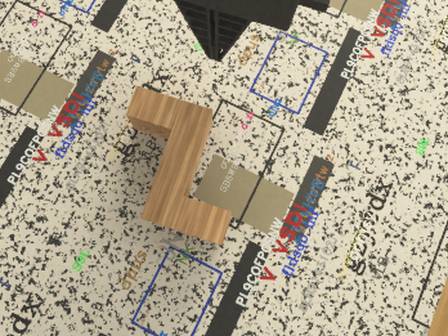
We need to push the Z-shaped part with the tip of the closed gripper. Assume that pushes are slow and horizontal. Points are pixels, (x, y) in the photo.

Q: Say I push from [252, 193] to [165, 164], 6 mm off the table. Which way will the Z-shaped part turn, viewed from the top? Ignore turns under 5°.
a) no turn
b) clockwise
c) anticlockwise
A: a

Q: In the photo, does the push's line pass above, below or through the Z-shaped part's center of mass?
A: Through it

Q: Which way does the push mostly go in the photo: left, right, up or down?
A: left
